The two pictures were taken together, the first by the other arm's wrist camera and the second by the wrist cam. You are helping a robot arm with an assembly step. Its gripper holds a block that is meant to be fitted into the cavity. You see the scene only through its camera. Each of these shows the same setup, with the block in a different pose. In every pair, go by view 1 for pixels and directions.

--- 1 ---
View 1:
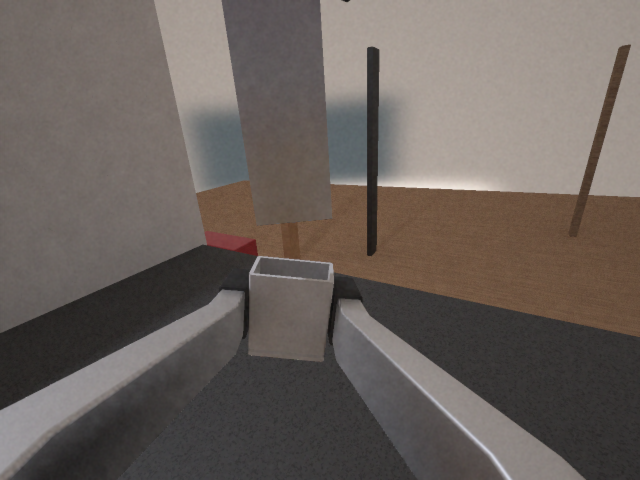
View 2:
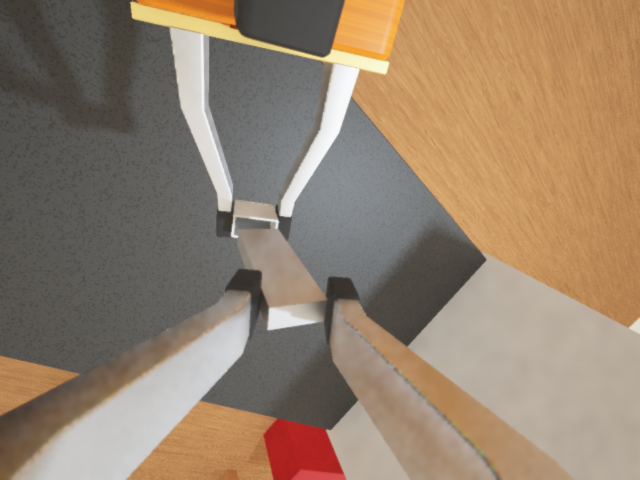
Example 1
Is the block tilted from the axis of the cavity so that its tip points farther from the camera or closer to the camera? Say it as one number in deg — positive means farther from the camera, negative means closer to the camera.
0

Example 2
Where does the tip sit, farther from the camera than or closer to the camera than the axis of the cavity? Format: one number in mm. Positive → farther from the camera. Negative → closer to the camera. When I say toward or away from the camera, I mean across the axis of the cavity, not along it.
-2.4

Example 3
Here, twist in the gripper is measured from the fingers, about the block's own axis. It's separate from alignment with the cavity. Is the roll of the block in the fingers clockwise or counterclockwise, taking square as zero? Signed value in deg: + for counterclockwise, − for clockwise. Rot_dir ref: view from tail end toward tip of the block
-1

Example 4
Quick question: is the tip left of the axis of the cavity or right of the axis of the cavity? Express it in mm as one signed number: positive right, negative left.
-0.9

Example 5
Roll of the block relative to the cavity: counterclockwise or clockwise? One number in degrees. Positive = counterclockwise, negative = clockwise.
+5
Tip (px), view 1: (294, 217)
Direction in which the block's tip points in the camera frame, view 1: [0.08, 0.93, 0.37]

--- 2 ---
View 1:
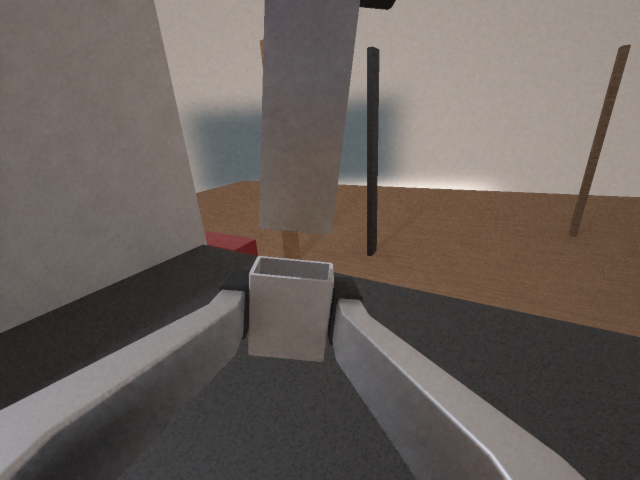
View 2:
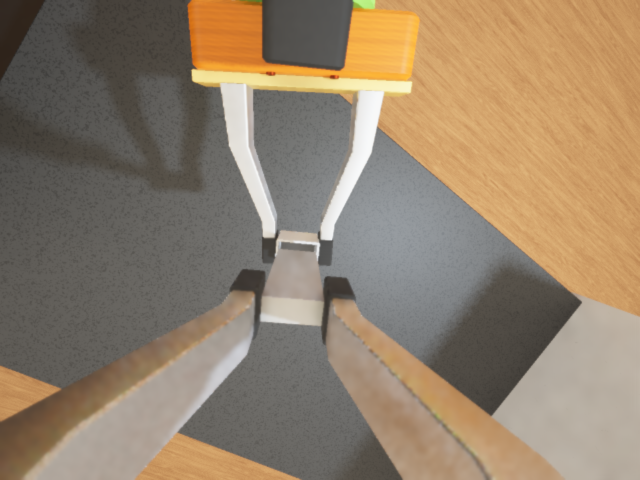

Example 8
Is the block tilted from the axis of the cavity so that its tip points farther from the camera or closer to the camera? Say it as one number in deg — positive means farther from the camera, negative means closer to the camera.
0

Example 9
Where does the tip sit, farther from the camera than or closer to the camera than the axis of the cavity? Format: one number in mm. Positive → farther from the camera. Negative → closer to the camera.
0.0

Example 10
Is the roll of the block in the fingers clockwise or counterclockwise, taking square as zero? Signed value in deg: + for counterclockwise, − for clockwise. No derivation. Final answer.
0

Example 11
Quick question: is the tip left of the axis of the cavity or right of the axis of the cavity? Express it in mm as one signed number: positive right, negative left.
0.0

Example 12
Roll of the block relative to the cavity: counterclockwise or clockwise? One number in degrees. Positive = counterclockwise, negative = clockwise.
0
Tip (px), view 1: (296, 226)
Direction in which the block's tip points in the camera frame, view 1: [-0.09, 0.93, 0.37]

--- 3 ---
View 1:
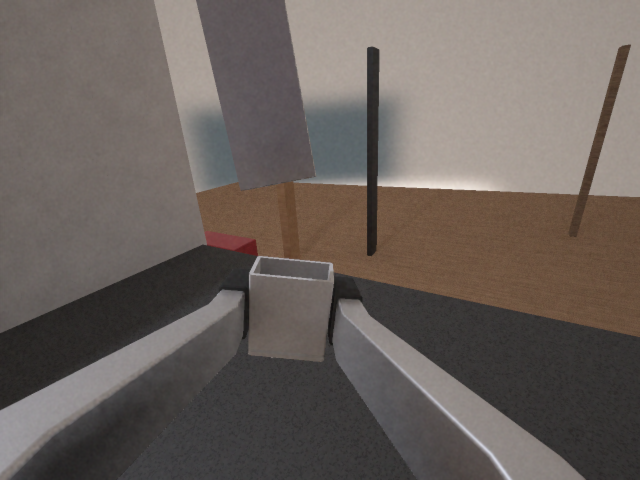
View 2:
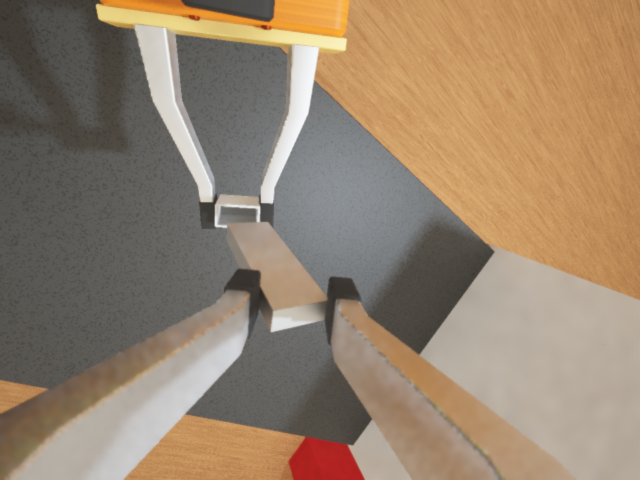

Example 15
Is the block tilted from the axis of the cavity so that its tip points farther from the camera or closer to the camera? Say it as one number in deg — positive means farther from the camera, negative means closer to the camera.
-11

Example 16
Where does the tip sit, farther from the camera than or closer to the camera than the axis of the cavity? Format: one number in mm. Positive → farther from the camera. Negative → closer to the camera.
+0.8

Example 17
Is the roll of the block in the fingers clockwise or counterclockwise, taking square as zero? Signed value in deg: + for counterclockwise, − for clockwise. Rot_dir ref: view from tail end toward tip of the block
-4

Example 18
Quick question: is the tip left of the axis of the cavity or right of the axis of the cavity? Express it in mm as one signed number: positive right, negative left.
-6.1

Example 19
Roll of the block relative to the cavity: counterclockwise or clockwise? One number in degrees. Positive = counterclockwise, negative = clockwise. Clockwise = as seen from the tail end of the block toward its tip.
0
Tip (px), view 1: (280, 183)
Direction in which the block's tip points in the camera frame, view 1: [0.18, 0.96, 0.20]

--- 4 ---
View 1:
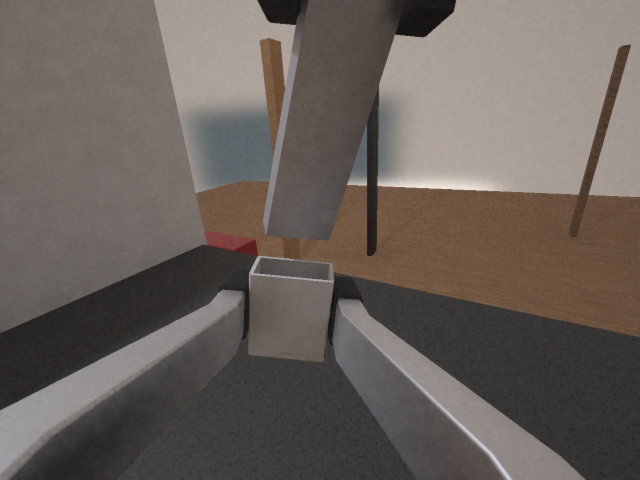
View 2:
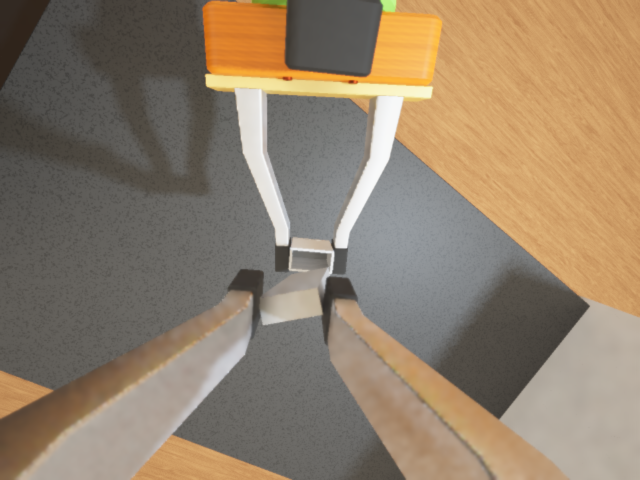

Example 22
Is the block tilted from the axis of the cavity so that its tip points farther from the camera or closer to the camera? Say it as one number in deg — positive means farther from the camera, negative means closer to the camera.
+11

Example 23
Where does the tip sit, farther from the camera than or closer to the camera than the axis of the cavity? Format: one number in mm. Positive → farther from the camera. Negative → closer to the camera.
+8.1

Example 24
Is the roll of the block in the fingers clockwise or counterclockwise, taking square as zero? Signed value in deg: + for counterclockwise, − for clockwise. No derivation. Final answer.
+17

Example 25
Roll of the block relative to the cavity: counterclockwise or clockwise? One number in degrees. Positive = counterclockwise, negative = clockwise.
+17
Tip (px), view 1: (296, 230)
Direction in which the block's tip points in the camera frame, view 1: [-0.23, 0.82, 0.53]
